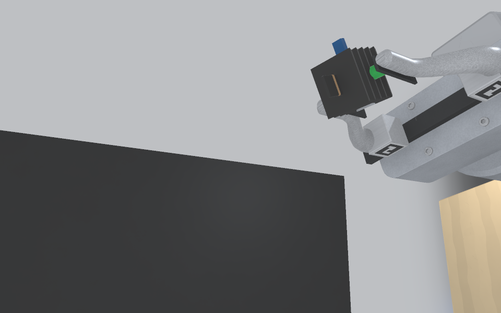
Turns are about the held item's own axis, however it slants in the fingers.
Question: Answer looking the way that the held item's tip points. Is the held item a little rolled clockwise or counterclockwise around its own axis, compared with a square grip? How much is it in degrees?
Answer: Counterclockwise, 11°
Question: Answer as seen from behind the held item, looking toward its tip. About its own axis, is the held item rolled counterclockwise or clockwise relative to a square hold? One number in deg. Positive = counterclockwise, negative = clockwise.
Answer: 11
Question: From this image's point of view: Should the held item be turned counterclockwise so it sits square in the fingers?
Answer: Yes
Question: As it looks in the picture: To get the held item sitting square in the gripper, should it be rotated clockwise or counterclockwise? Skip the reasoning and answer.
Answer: Counterclockwise
